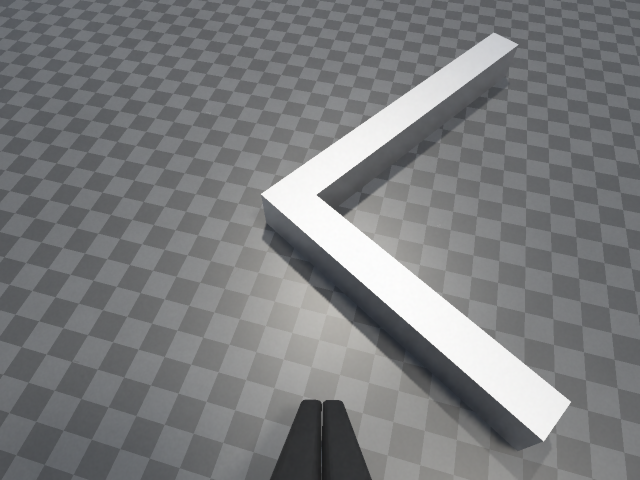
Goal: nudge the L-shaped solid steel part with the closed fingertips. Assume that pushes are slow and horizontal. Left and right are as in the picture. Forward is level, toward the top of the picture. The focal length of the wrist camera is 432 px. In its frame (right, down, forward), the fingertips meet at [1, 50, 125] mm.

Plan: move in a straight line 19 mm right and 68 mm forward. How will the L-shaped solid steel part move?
It slides along with almost no turn.
